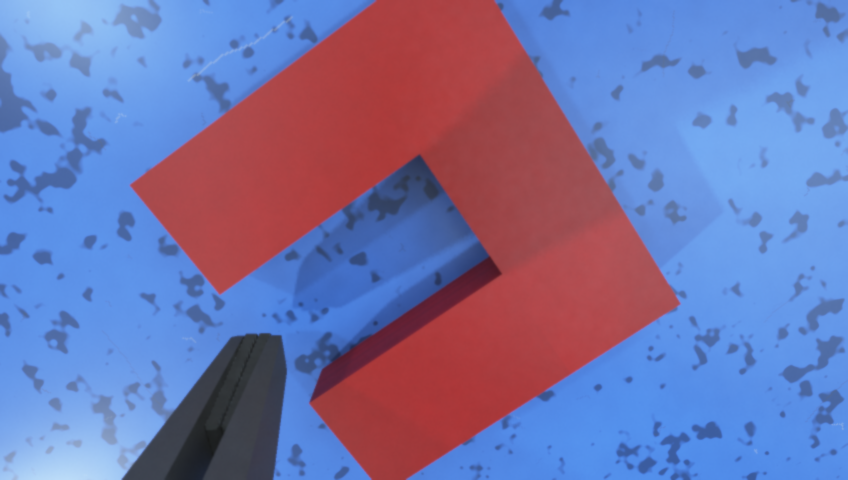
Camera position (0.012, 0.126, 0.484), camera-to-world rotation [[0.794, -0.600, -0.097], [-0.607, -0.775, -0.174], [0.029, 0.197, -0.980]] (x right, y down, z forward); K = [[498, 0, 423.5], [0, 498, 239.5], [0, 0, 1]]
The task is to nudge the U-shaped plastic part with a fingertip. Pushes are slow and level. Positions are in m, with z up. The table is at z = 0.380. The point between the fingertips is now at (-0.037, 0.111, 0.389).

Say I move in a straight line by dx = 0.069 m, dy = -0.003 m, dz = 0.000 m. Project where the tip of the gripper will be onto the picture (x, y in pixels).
(549, 148)

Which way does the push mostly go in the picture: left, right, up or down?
right

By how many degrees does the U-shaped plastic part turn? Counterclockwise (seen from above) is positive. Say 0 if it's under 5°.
0
